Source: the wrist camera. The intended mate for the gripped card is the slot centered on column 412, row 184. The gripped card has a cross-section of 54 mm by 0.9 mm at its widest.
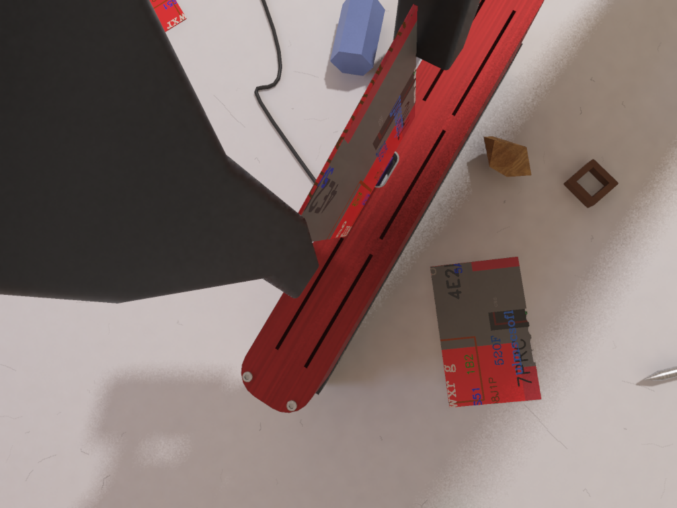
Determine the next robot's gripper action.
Swing the gripped card's top 2.9° right and 11.1° away from the camera, pivoting on its tip. Shift the gripped card 14 mm right and 3 mm away from the camera. Then push it straight in.
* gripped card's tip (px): (378, 177)
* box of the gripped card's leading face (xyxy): [346, 119, 413, 233]
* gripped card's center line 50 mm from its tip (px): (365, 157)
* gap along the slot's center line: 13 mm
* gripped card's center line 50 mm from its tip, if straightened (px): (378, 125)
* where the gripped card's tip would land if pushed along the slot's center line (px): (379, 186)
